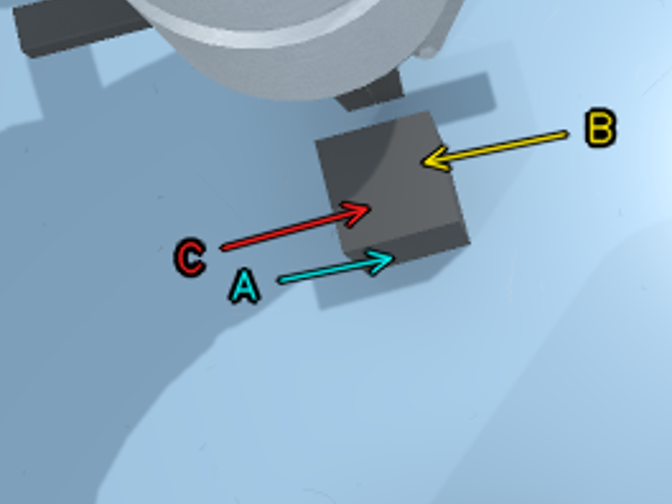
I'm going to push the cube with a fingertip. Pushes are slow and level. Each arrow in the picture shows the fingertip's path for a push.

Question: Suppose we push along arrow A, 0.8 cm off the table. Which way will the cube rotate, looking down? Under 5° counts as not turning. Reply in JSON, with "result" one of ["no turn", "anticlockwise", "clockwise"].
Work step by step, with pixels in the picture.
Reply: The push goes from (280, 280) to (390, 258).
In the picture, it goes mostly right.
The center of mass is at (396, 194). Projected to the push's height, it's at (400, 201).
The push's line passes below the center of mass.
Pushing right, below the center of mass, turns it counterclockwise.
Answer: {"result": "anticlockwise"}
